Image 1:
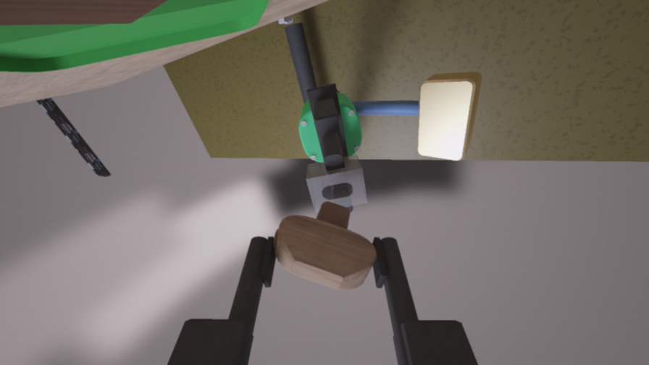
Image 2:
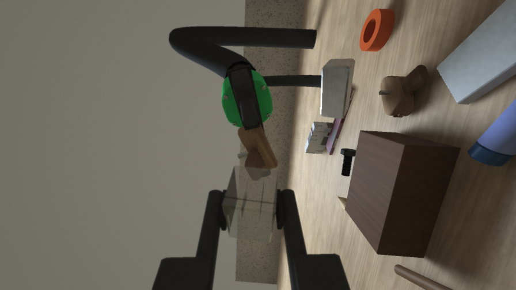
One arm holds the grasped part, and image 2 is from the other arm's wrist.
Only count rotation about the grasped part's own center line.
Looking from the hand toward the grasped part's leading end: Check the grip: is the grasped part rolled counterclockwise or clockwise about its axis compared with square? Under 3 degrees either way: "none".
Clockwise
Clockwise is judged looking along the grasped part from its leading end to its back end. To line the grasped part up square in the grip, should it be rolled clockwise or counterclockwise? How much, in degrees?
13.9 degrees clockwise
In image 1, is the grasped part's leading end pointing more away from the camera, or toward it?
Away
